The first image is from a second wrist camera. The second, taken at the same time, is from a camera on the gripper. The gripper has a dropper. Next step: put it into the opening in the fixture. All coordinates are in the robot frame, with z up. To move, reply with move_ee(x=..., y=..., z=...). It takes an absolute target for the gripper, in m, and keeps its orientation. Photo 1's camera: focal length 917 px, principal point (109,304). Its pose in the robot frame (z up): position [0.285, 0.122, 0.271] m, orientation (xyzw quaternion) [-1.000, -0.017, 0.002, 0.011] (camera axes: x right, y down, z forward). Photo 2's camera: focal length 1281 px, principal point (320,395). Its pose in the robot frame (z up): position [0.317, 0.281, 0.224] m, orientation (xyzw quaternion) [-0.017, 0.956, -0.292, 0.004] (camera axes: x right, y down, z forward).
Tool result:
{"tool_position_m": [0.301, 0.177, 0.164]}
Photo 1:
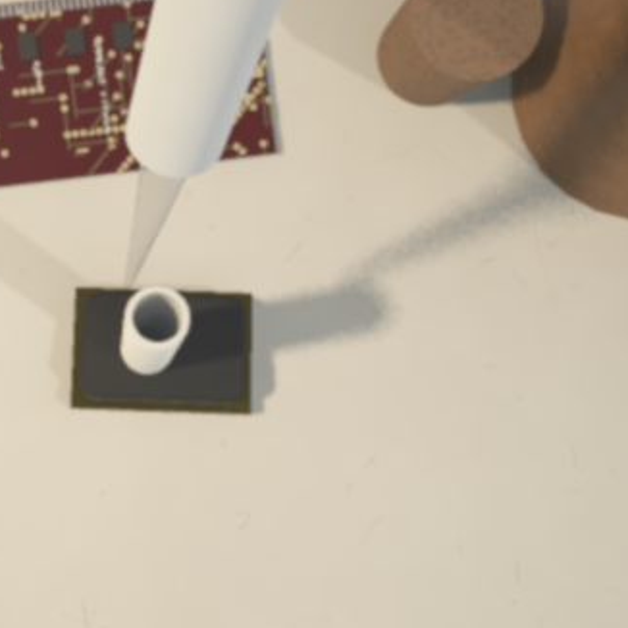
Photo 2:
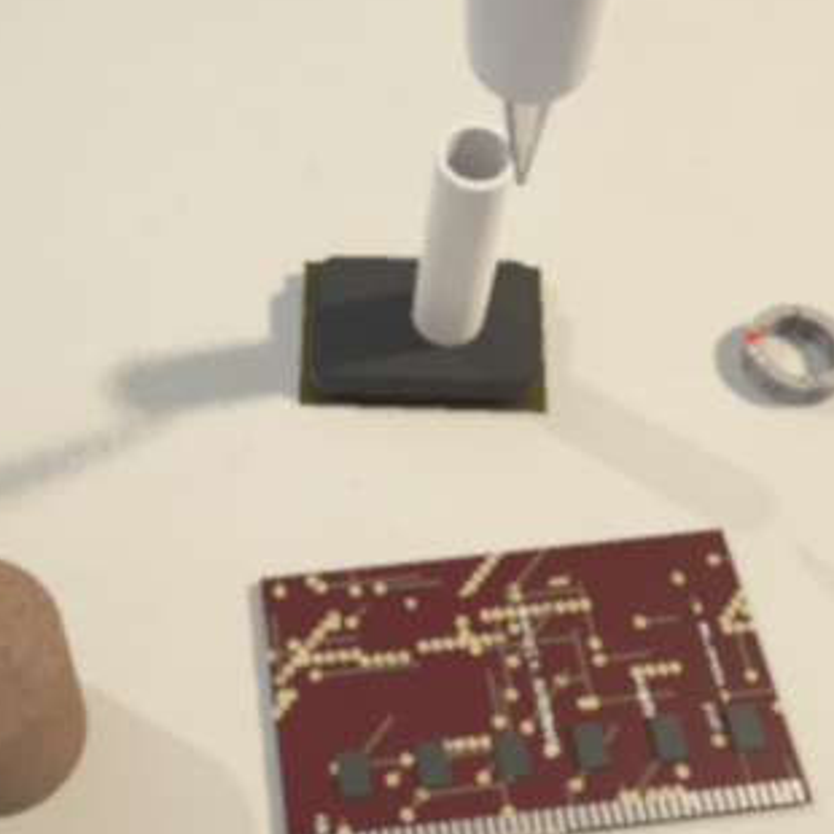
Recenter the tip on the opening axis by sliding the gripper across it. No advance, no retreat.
move_ee(x=0.308, y=0.170, z=0.165)
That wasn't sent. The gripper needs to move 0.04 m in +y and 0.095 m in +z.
move_ee(x=0.301, y=0.217, z=0.259)
